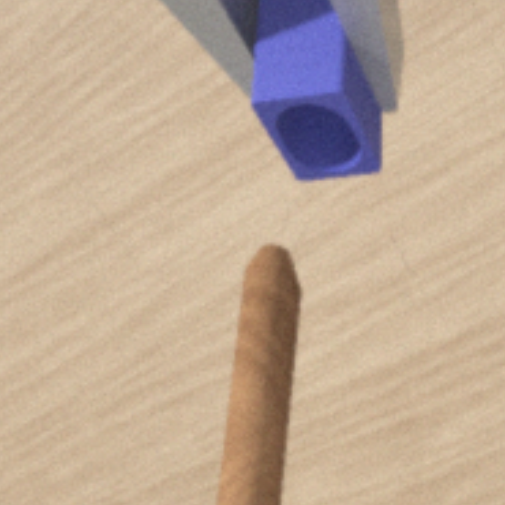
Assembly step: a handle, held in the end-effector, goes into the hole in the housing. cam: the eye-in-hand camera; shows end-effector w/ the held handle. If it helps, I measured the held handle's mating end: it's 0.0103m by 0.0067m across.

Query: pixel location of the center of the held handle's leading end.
[276, 256]
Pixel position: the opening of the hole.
[319, 139]
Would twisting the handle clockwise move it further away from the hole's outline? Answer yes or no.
Yes
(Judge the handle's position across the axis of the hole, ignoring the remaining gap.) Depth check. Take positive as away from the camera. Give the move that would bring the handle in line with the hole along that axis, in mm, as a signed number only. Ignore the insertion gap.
-2
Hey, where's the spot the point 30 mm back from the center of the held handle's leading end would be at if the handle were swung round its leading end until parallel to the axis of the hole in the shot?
[264, 453]
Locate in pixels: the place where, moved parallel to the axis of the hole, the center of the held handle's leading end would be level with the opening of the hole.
[283, 142]
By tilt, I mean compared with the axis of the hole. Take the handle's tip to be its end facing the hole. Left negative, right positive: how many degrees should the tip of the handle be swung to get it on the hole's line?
-2°
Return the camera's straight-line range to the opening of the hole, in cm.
15.9 cm
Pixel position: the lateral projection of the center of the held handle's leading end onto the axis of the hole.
[313, 254]
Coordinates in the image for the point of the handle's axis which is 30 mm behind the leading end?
[255, 454]
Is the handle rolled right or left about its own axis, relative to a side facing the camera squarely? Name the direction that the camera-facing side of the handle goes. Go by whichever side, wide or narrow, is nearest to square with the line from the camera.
Left
